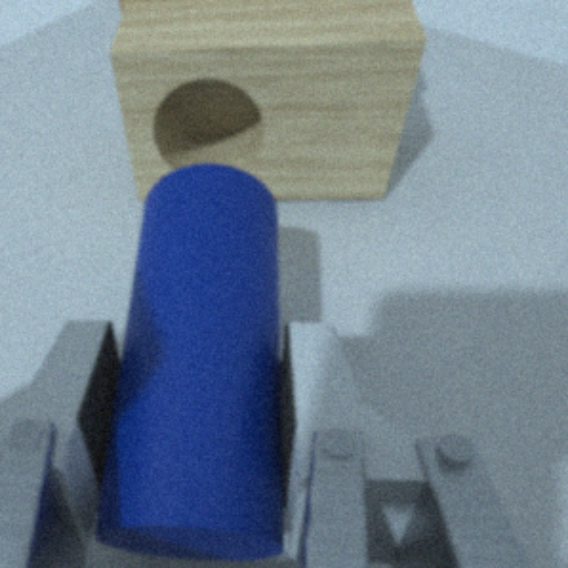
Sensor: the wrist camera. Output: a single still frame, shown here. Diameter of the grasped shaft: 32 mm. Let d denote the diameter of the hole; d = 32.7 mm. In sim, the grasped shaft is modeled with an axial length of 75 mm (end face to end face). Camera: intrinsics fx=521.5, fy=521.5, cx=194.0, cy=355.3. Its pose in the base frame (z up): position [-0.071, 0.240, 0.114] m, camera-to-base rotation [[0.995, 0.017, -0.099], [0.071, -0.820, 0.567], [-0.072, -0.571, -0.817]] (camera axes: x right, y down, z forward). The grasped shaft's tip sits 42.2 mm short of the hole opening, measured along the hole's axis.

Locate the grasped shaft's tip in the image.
(210, 217)

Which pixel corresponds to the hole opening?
(208, 134)

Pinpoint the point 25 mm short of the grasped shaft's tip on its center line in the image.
(204, 303)

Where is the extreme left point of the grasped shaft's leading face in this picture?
(143, 212)

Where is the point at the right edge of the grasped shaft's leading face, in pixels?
(276, 222)

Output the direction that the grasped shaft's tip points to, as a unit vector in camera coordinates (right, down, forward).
[0.06, -0.87, 0.49]

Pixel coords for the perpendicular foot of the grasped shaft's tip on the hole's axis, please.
(198, 233)

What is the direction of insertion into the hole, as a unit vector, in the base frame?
[0.00, 1.00, 0.00]

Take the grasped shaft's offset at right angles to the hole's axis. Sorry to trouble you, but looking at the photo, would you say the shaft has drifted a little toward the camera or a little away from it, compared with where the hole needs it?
toward

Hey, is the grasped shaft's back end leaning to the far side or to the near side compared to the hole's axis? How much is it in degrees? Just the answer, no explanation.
5 degrees to the far side

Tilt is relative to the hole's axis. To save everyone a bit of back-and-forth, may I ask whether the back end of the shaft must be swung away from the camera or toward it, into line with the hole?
Toward

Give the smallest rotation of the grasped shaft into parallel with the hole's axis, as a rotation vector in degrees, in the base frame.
[-5, 0, 0]

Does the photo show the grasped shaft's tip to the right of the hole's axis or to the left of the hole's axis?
Right

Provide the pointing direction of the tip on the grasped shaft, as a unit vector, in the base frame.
[0.00, 1.00, 0.09]

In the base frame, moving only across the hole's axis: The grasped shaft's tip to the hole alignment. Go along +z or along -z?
-z
